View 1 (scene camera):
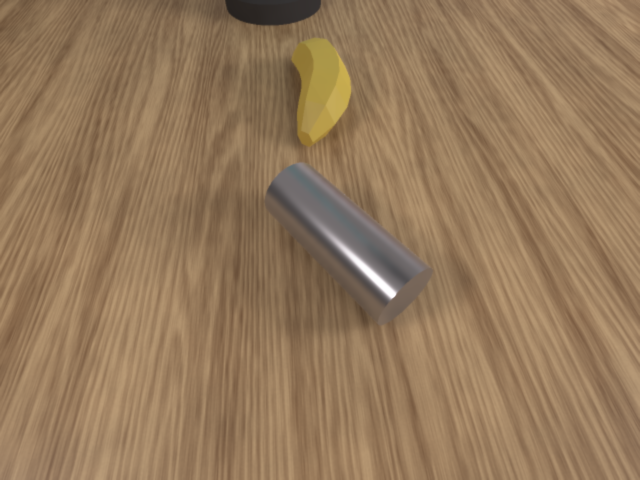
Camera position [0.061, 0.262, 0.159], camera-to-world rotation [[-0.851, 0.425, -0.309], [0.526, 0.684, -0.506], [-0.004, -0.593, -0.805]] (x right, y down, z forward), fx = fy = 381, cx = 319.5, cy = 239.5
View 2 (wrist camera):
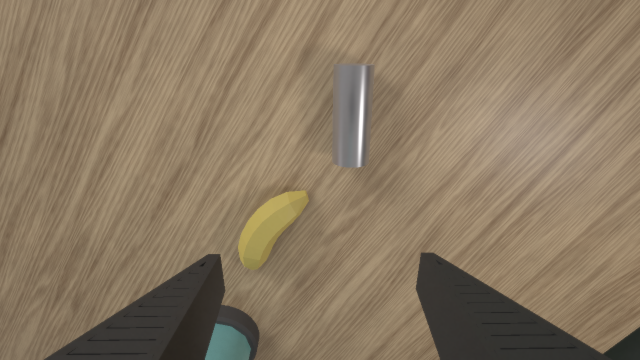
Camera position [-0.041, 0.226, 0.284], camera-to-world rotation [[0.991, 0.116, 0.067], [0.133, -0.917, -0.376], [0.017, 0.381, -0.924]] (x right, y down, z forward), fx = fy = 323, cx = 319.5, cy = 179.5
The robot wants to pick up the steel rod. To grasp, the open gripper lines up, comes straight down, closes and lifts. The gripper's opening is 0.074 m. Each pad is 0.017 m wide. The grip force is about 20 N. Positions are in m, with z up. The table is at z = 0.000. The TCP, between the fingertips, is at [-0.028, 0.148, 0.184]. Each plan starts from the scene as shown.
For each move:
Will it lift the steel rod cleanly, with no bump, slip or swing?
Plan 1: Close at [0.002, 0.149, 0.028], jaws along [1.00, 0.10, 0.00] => No.
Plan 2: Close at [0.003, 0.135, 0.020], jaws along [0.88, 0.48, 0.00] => No.
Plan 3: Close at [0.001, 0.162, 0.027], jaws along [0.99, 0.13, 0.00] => No.
